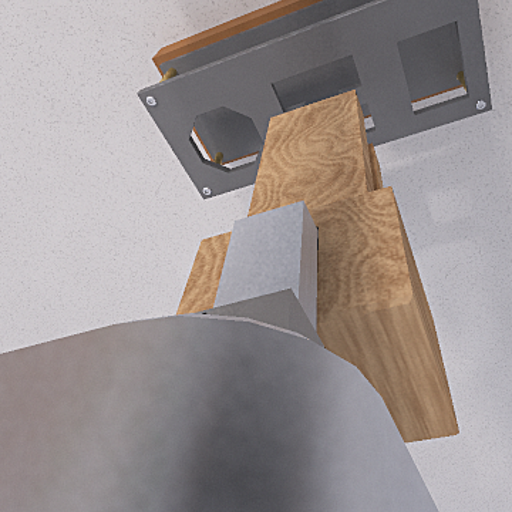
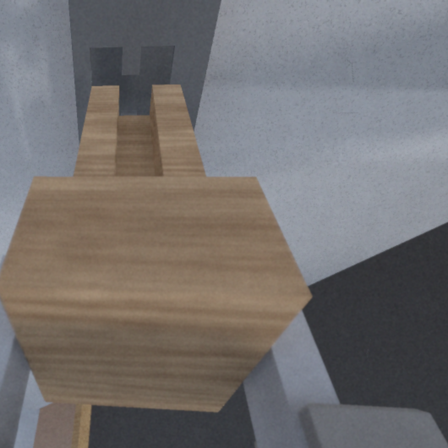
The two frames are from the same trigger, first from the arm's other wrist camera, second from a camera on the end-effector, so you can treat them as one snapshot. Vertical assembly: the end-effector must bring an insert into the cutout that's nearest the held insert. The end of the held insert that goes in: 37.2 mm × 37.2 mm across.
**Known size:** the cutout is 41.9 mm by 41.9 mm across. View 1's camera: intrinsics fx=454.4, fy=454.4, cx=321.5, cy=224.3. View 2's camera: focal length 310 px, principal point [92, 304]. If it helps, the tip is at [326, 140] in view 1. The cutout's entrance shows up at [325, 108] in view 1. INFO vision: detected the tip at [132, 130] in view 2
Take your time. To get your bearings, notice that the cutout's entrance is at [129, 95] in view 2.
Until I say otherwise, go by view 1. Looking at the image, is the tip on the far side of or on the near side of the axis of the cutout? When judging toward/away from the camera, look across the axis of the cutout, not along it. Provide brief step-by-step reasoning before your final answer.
View 1: tip at [326, 140], cutout at [325, 108]
View 2: tip at [132, 130], cutout at [129, 95]
Let g be the gap along the axis, d the offset away from view 1's camera, and s the offset to the right in view 1
s ≈ 0.6 mm
In view 1 it looks 13.9 mm out along the axis: 0.4 g + 0.92 d = 13.9
In view 2 it looks 14.0 mm out along the axis: 0.32 g - 0.33 d + 0.89 s = 14.0
Solving: g = 39.8 mm, d = -2.2 mm
Final answer: Near side
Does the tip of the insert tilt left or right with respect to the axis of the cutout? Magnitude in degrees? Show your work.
Tip at [326, 140]
50 mm back along its center line: [326, 207]
If it were straight, that would be at [328, 207]
The difference has a component of 1.7 px left
At about 2.84 px/mm, that's 1.7 / 2.84 = 0.6 mm
Its rear end leans asin(0.6 / 50) = 1° that way, so its tip points right
Final answer: Right, 1°
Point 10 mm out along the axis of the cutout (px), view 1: [325, 116]
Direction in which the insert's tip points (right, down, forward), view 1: [0.01, -0.62, 0.79]
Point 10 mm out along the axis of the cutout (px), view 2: [129, 102]
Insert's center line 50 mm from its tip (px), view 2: [133, 189]
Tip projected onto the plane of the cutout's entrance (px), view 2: [132, 97]
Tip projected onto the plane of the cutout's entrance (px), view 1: [326, 104]
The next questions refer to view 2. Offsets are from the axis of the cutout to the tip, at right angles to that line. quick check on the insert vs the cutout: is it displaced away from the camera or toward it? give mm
away from the camera, 1.4 mm
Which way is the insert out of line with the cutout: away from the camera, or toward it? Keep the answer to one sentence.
It is out of line away from the camera.
